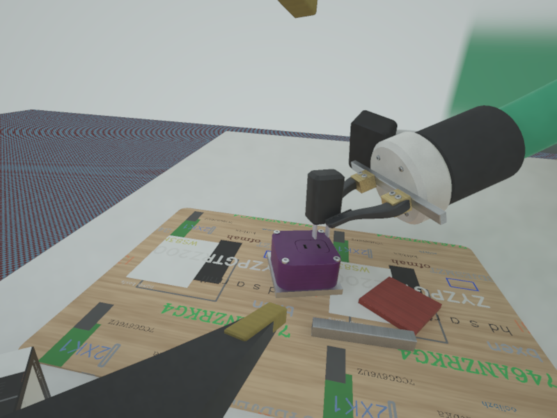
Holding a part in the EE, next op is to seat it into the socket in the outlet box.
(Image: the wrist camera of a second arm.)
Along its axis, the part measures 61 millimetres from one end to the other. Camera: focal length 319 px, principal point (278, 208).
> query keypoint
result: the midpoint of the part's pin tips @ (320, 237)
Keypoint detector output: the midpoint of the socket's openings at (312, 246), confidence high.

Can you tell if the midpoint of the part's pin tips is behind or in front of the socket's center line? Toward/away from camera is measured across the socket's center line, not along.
Behind
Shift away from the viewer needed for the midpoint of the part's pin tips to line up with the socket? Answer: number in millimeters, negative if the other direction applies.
-4.7
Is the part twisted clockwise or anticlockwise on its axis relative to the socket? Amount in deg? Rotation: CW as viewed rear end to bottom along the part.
Hard to tell from this view: probably between 2° anticlockwise and 32° anticlockwise. I'd look again from closer, or from another side.
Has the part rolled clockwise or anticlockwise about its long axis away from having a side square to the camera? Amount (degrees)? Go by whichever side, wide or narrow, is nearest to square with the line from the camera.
Can't tell exactly from this view: somewhere between 3° anticlockwise and 33° anticlockwise. A closer look or another angle would help.
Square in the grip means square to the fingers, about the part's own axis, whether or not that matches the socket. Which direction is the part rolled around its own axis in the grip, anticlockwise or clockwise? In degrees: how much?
Can't tell exactly from this view: probably between 12° clockwise and 18° anticlockwise. I'd look again from closer, or from another side.
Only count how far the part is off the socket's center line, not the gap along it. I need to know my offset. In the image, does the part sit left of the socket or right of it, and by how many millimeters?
Right of it, 6.7 mm
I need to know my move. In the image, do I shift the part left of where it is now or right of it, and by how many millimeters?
Left of it, 6.7 mm
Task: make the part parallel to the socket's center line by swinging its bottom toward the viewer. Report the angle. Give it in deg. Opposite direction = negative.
0
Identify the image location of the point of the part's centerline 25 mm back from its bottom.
(322, 211)
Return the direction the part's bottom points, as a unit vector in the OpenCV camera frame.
[-0.02, 0.91, 0.40]
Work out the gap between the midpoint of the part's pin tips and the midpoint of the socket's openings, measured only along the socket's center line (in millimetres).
8.1
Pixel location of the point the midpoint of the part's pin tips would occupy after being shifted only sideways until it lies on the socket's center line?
(312, 238)
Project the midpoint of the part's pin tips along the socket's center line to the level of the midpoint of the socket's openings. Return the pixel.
(319, 244)
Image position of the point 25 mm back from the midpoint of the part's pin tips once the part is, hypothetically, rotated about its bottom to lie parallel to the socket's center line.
(324, 211)
